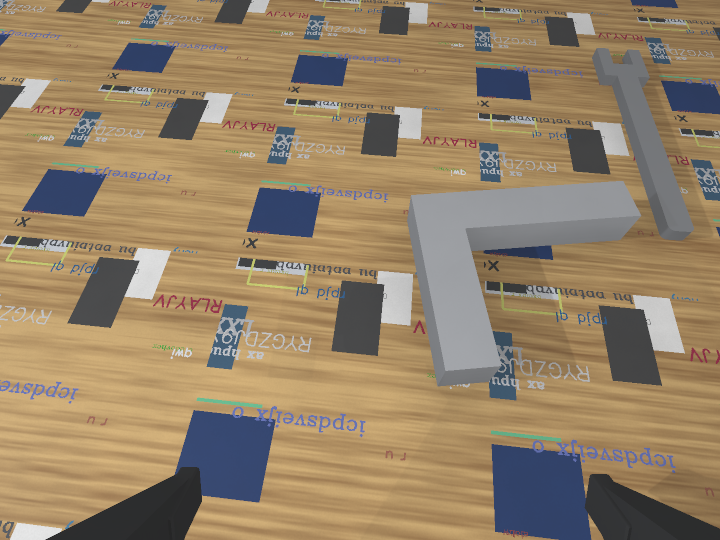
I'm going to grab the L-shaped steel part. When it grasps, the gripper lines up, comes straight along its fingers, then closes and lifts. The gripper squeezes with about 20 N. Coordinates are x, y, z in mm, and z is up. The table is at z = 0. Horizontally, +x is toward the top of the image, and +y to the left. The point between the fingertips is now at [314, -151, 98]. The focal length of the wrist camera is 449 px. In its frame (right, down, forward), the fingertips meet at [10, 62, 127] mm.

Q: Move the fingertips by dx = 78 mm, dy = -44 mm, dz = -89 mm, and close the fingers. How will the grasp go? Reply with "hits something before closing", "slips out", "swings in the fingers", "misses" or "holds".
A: swings in the fingers

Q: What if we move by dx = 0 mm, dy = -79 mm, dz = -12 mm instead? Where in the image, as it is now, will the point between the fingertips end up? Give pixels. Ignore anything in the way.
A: [647, 491]

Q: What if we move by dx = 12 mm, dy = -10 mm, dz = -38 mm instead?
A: [412, 462]

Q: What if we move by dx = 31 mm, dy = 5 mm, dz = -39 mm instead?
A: [370, 410]

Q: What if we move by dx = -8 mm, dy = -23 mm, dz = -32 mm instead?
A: [456, 525]
